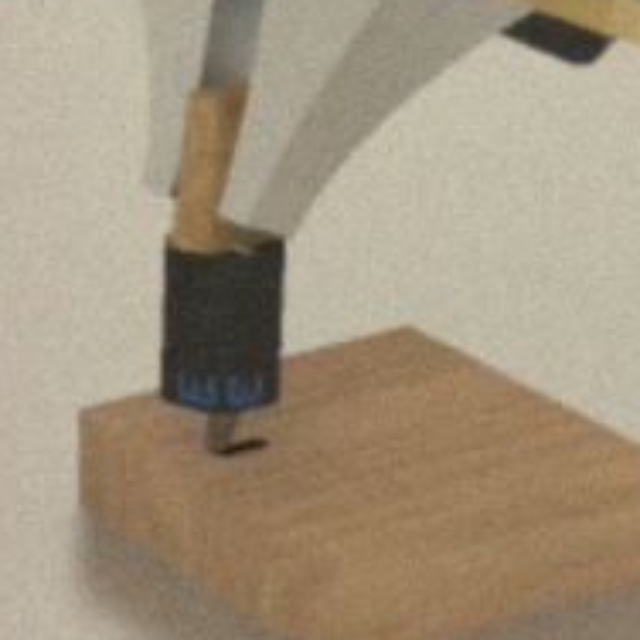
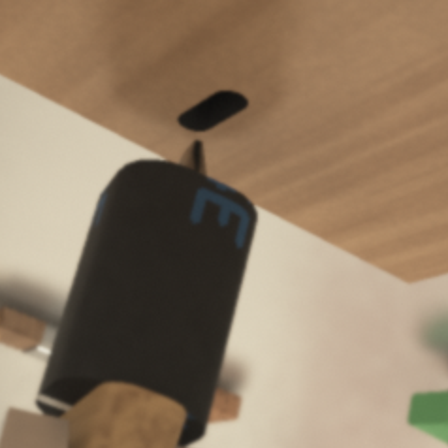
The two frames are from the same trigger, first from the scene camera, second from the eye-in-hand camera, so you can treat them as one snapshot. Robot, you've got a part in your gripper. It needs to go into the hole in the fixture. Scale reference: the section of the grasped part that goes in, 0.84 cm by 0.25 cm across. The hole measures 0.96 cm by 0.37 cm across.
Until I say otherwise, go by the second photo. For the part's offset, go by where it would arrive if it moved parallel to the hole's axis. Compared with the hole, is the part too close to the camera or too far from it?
Too far
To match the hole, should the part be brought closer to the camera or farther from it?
Closer
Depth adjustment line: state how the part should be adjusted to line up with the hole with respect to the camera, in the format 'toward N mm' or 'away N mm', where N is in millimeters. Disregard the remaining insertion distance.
toward 5.5 mm
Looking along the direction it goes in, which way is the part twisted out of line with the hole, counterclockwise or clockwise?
It's twisted 11° counterclockwise out of line.
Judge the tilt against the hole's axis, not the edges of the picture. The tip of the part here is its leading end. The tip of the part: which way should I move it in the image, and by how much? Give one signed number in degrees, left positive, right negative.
2°
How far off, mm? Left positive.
1.0 mm
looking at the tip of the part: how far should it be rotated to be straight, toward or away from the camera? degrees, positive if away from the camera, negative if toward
-7°
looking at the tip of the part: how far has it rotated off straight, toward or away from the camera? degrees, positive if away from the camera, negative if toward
+7°
